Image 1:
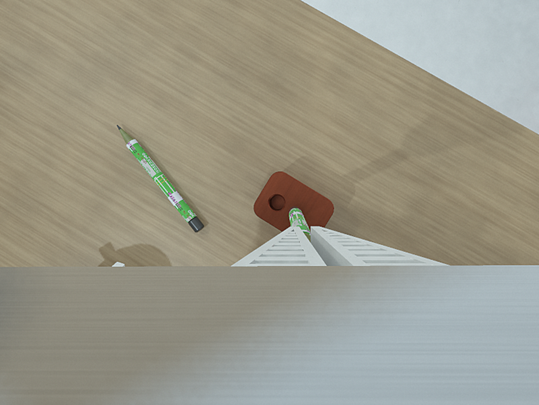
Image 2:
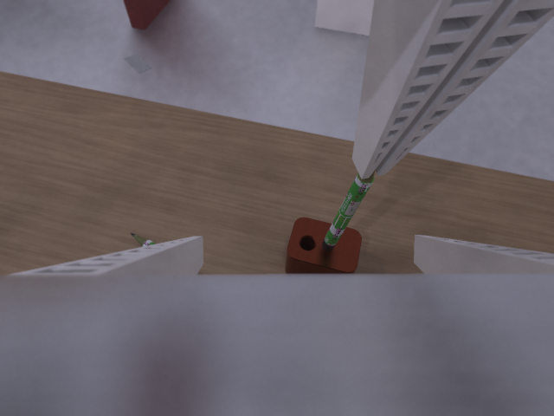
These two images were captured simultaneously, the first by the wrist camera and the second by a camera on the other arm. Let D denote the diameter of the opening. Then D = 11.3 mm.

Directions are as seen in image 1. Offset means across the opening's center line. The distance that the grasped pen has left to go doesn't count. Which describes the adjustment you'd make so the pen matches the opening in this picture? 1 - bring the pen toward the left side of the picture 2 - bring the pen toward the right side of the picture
1
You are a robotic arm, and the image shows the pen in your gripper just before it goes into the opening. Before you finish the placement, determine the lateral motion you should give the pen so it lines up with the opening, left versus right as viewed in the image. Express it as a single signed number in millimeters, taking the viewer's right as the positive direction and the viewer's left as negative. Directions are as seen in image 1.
-13 mm
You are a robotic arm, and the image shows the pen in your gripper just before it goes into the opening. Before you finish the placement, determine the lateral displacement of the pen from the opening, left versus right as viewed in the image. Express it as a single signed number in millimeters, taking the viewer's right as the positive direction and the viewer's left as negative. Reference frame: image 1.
+13 mm
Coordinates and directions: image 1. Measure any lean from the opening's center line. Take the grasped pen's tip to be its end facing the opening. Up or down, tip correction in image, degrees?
Down 6°
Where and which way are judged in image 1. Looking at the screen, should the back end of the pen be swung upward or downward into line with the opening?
upward
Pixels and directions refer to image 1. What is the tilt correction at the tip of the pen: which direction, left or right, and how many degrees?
Right, 2°
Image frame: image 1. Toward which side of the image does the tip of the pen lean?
Left
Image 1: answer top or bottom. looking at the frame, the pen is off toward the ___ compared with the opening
bottom
